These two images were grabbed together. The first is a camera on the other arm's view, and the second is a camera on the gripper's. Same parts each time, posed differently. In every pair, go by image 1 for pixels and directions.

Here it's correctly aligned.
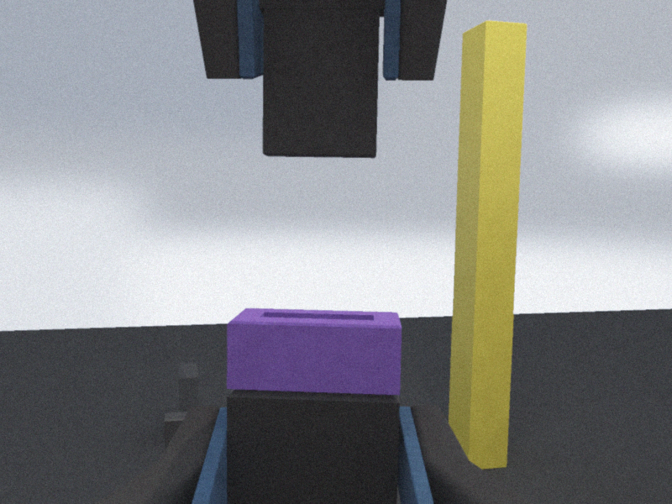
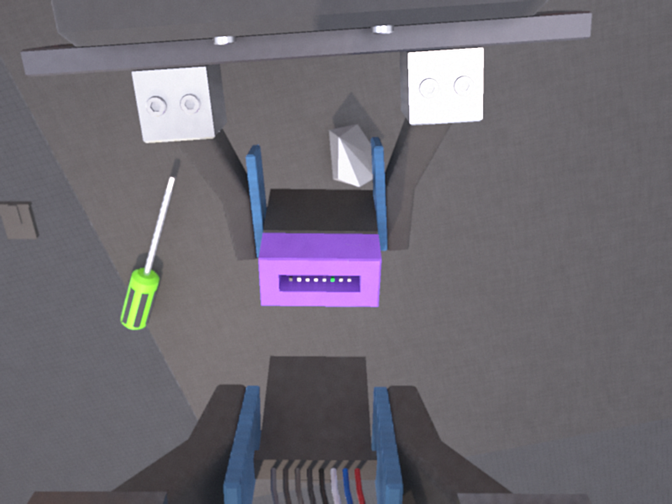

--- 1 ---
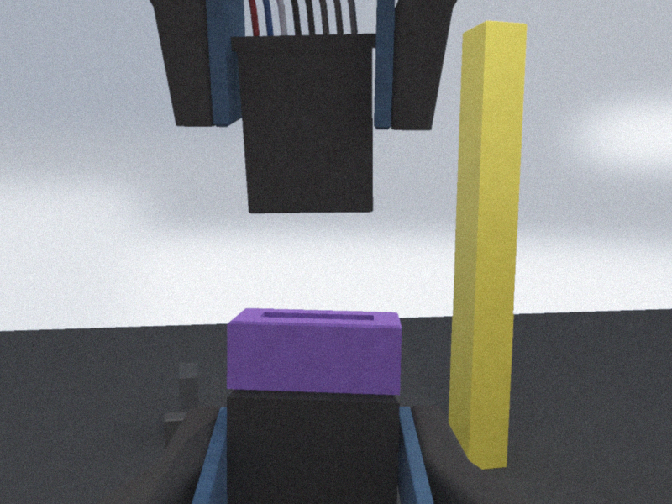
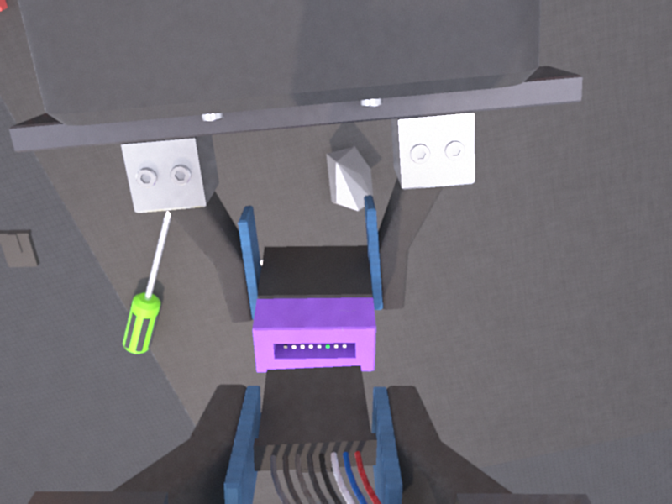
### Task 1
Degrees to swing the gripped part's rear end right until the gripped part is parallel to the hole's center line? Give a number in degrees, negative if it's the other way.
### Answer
3

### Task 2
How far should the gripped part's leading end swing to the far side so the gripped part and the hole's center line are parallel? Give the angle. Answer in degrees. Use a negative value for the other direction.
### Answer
-14

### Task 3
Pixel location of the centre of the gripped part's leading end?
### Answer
[311, 209]
